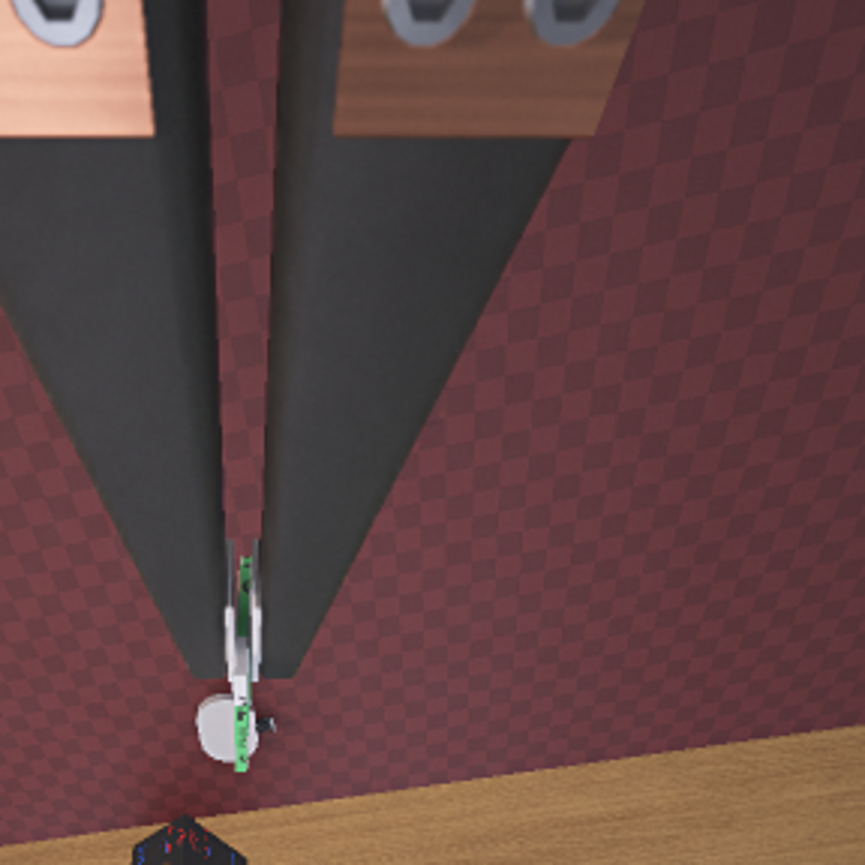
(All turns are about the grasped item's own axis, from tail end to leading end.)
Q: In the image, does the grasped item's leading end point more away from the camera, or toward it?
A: away
